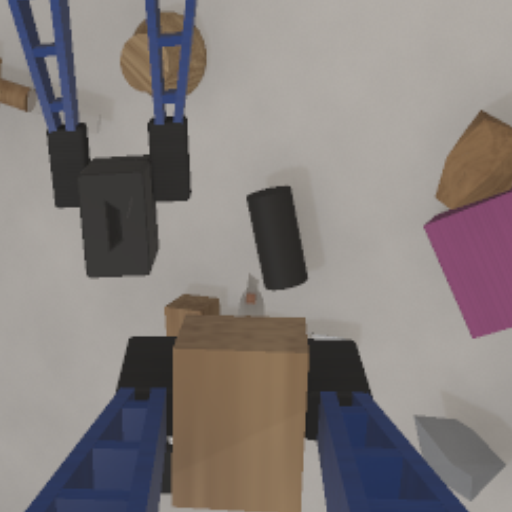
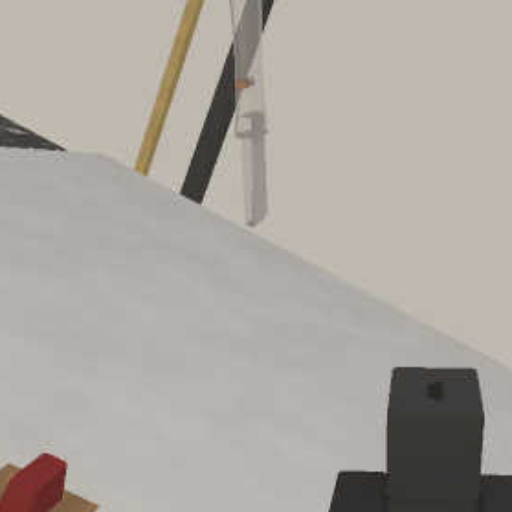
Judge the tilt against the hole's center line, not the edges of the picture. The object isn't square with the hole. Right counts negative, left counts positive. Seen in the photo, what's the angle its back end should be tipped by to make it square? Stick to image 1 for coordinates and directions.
-2°
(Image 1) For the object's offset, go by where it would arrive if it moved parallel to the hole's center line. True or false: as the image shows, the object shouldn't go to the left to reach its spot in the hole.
False
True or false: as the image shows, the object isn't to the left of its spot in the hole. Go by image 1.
True
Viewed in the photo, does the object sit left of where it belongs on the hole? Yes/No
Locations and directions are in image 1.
No
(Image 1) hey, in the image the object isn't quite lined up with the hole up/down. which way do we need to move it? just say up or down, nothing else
up
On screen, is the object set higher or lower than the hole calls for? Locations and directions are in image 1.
lower
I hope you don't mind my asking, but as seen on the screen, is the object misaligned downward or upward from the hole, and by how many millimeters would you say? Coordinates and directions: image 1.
Downward, 7 mm
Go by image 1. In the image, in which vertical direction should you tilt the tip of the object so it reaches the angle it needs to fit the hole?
Up
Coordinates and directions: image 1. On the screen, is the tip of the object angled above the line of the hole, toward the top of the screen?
No
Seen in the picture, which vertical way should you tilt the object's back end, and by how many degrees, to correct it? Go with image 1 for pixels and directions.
Down, 4°
